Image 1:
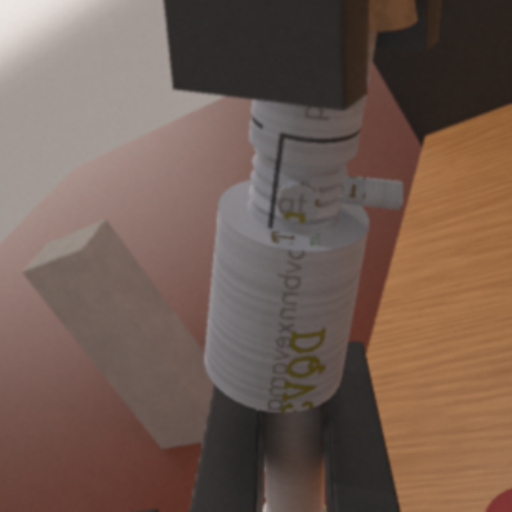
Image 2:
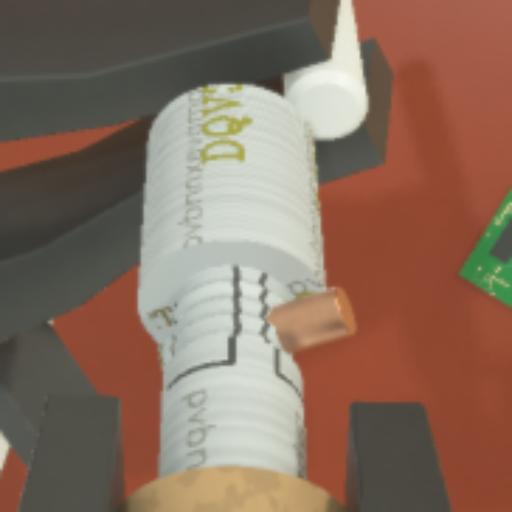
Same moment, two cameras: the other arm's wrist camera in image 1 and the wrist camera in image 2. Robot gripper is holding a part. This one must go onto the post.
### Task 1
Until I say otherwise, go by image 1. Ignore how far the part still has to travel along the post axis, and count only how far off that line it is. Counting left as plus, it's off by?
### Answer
3 mm

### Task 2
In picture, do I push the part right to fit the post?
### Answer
Yes

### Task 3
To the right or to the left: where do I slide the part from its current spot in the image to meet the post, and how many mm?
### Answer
To the right, 3 mm

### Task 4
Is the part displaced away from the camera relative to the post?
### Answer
No

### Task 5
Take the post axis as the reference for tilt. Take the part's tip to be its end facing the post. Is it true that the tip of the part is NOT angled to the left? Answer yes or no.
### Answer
no

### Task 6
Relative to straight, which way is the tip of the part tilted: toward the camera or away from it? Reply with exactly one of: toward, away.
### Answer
away
